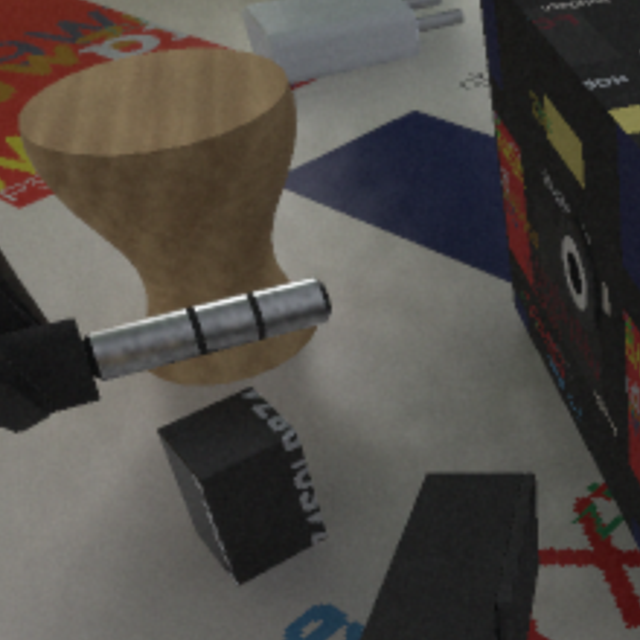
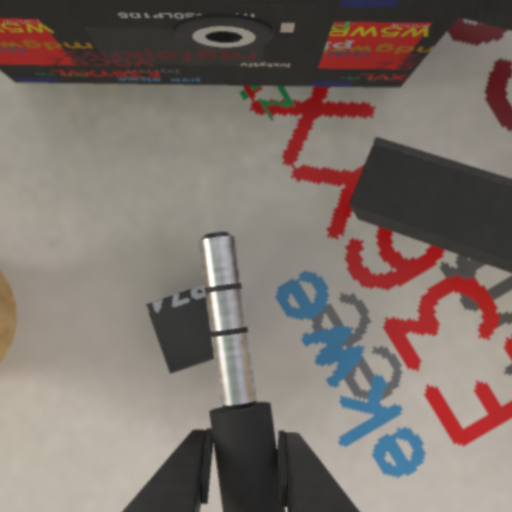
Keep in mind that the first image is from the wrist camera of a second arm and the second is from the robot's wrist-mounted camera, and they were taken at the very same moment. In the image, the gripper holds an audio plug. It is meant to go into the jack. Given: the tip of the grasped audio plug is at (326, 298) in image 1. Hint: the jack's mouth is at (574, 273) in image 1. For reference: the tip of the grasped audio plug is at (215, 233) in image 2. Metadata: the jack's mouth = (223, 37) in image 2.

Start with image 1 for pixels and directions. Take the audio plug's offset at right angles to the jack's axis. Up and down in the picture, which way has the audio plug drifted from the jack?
Up
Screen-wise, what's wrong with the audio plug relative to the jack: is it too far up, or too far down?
It's too far up on the screen.
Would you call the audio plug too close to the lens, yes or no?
Yes
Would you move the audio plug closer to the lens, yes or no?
No
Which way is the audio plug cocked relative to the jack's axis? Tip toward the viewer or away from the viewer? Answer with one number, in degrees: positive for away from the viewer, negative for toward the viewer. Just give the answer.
10
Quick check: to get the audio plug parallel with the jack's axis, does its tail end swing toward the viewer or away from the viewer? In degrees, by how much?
away, 10°
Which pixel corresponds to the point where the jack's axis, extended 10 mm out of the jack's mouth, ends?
(508, 288)
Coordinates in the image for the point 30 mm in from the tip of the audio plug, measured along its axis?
(87, 359)
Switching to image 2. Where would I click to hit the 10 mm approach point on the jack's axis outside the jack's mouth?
(222, 94)
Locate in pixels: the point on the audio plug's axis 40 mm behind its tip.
(247, 465)
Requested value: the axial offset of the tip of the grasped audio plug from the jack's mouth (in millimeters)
34.9 mm
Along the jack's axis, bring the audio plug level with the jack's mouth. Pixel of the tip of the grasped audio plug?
(220, 28)
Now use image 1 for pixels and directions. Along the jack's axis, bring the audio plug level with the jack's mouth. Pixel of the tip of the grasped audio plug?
(571, 245)
